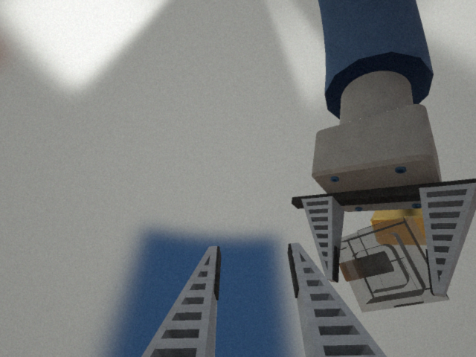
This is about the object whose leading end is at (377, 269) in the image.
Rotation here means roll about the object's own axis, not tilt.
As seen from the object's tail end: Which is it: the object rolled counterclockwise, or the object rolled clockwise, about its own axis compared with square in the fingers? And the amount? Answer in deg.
Clockwise, 19 degrees
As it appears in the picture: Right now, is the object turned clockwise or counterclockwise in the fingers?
Counterclockwise
